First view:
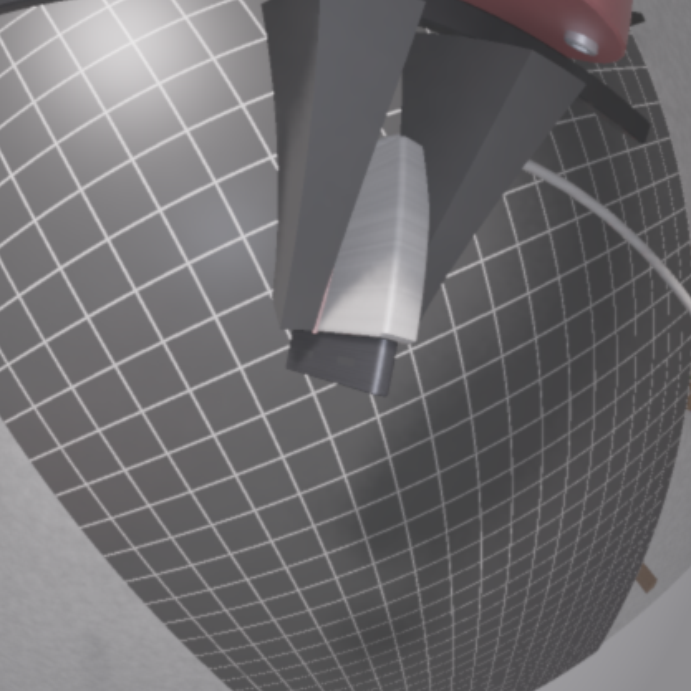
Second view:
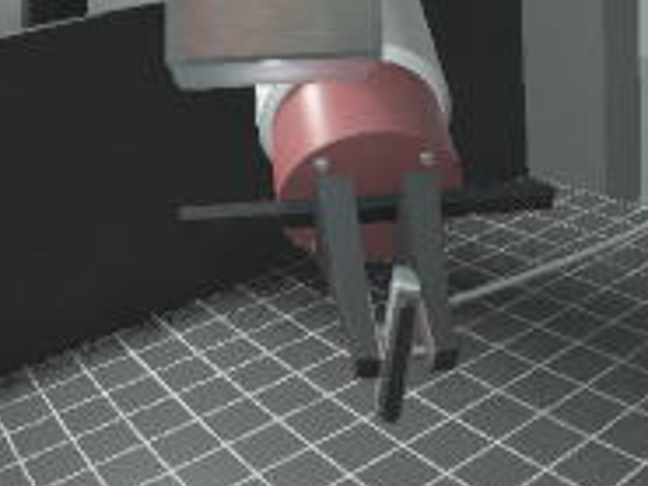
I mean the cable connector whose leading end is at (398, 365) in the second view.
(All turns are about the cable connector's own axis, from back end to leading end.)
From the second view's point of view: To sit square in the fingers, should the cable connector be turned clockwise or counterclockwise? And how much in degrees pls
Counterclockwise, 13.3°
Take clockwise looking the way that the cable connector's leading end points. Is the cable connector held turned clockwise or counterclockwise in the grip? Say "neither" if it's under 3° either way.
Counterclockwise
